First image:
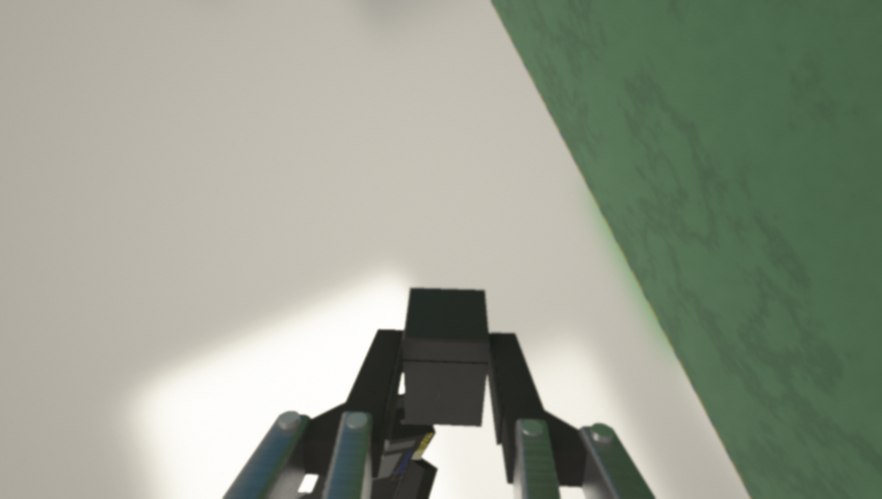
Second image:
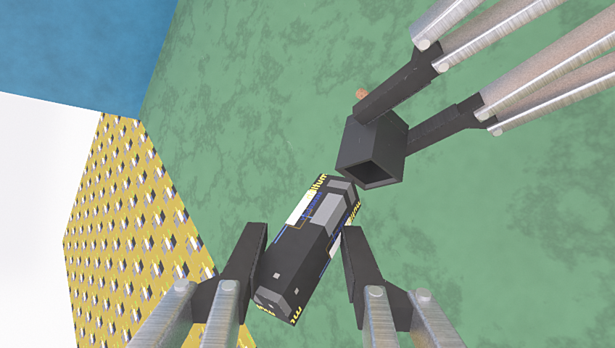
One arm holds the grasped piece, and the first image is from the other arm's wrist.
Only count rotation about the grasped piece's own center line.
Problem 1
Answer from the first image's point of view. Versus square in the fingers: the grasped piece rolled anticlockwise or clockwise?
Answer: Clockwise
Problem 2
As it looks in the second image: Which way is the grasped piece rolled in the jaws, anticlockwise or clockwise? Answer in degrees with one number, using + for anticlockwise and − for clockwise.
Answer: 22
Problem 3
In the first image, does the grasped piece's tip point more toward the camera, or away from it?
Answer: Toward
